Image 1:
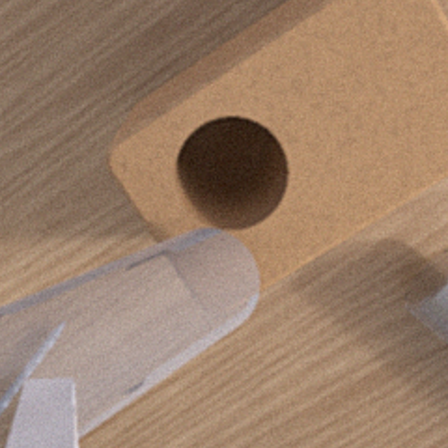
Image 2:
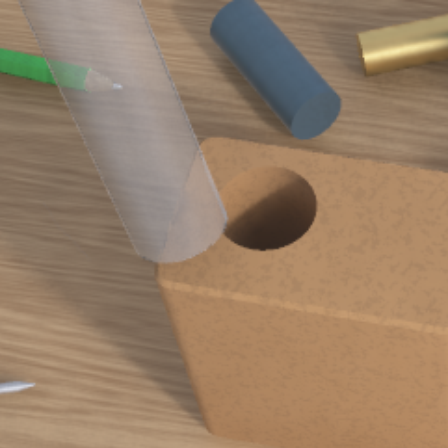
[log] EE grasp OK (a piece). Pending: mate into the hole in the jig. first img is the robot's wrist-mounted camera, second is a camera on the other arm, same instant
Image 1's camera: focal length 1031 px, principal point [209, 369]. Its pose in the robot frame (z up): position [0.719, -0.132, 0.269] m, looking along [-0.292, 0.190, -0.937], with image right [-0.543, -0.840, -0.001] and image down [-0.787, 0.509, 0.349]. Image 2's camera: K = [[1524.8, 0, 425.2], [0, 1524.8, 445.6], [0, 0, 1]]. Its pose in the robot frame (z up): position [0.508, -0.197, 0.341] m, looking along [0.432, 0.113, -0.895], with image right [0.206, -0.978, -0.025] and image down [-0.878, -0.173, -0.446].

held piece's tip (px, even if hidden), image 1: [210, 280]
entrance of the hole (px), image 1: [231, 174]
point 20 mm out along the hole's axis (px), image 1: [233, 194]
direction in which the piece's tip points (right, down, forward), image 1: [0.35, -0.27, 0.90]
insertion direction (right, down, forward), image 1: [0.00, -0.35, 0.94]
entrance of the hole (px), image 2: [266, 207]
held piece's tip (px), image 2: [182, 233]
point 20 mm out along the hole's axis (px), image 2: [254, 150]
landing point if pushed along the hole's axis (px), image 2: [187, 251]
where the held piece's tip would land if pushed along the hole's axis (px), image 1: [210, 271]
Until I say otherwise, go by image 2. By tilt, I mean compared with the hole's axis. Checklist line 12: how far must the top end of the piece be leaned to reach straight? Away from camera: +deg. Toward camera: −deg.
-20°
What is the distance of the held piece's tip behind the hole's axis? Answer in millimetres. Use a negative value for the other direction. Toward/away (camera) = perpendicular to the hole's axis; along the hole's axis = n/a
-6.3
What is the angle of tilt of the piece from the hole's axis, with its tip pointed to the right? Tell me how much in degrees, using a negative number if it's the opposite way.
7
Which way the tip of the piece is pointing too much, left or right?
It points too much to the right.
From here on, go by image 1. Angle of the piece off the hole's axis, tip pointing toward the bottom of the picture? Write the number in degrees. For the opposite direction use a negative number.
4
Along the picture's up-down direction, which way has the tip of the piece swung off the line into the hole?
Downward
